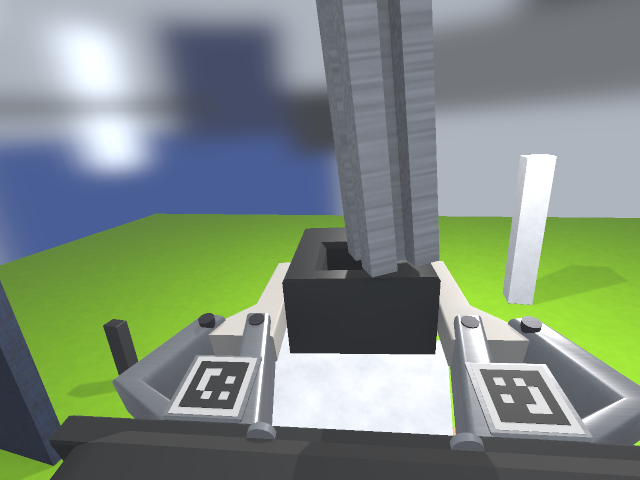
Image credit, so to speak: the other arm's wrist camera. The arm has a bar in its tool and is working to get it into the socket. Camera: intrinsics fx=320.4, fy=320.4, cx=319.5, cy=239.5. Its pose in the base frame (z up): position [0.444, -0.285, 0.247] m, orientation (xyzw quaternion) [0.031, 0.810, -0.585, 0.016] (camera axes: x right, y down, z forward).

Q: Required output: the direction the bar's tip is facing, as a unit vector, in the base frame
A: [-0.09, -0.01, -1.00]
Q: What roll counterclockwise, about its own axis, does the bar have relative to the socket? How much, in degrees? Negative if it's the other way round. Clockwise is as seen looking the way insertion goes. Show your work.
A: Across its tip, its midline runs from (359, 263) to (420, 249)
Matched to the socket, that would run from (357, 259) to (424, 252)
So it's rolled about 18° counterclockwise
Final answer: 18
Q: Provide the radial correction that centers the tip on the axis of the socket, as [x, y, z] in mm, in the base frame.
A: [8.9, -14.4, 0.4]
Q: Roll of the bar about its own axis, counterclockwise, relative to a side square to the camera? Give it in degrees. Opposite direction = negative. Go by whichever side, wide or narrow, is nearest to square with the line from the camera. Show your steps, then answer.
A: Across its tip, its midline runs from (359, 263) to (420, 249)
Square to the camera, that would run from (357, 258) to (425, 254)
So it's rolled about 23° counterclockwise
Final answer: 23
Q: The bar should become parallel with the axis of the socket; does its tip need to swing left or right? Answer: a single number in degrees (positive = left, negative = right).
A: 5
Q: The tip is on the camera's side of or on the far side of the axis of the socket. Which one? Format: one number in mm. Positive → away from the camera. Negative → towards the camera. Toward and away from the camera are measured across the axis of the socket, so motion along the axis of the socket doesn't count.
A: -12.5
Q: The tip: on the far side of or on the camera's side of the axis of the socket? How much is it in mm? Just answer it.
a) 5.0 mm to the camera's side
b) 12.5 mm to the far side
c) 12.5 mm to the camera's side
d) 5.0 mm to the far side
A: c
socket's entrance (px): (354, 253)
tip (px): (390, 256)
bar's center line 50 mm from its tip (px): (375, 72)
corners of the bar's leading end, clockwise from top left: (348, 252), (405, 239), (439, 260), (372, 277)
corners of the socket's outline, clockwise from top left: (326, 243), (383, 242), (390, 266), (321, 267)
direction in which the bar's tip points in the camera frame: [0.15, 0.93, 0.33]
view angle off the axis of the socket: 67°
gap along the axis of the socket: 4.4 mm
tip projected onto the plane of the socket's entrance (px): (390, 269)
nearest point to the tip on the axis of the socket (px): (354, 242)
